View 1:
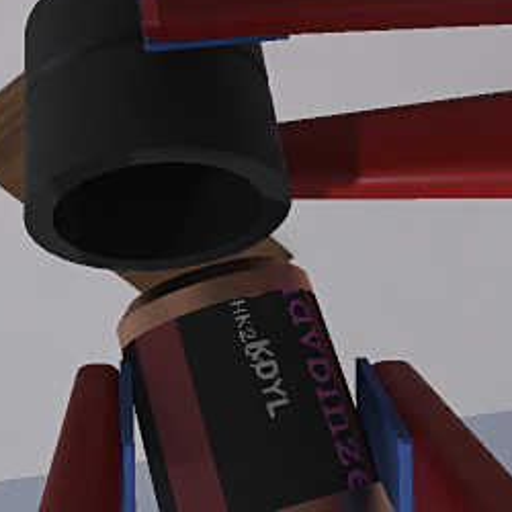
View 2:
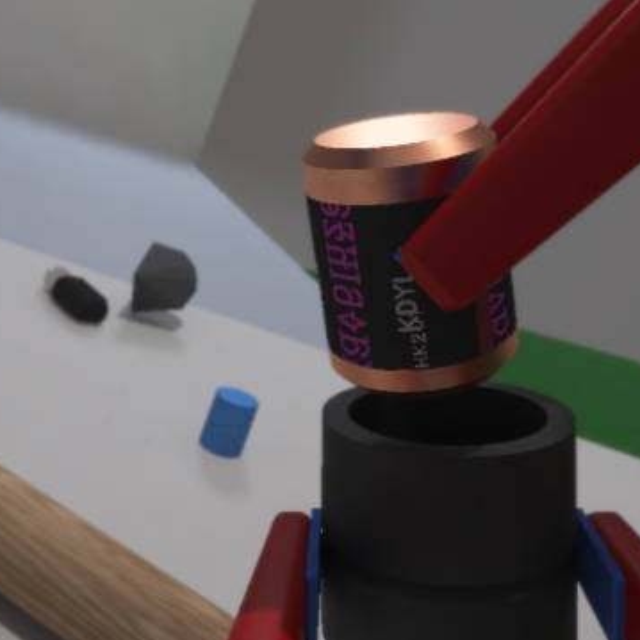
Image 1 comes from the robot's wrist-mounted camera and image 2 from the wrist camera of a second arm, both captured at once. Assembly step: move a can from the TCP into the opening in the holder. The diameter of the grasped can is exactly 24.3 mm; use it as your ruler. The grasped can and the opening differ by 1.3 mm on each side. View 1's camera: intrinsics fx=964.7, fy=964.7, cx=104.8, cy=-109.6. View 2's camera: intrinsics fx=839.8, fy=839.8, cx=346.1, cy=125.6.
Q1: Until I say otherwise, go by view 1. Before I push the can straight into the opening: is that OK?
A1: Not yet. Tilt the can's tail end 10° left and 9° towards the camera, pivoting on its leading end. Shift the can 5.2 mm left and 3.8 mm towards the camera. Then push it straight in.

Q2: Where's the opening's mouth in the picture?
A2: [157, 215]

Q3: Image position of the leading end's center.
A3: [207, 287]

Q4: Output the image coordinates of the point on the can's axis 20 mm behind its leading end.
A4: [261, 469]

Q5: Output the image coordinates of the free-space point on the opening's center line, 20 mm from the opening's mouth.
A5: [174, 383]

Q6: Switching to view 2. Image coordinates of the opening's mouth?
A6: [446, 411]

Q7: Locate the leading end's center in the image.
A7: [425, 360]

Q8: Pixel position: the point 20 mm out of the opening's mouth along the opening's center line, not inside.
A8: [446, 263]

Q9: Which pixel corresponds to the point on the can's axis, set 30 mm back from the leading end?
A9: [396, 134]

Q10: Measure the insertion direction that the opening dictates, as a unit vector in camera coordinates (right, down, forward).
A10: [0.00, 1.00, -0.03]

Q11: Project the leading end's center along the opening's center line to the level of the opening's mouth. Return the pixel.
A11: [425, 424]

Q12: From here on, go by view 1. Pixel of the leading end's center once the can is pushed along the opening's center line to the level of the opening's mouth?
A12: [199, 224]

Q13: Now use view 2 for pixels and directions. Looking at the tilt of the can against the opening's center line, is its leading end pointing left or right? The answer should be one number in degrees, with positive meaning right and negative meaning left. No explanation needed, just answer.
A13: 7

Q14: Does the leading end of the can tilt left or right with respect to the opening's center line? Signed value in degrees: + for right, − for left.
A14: 7
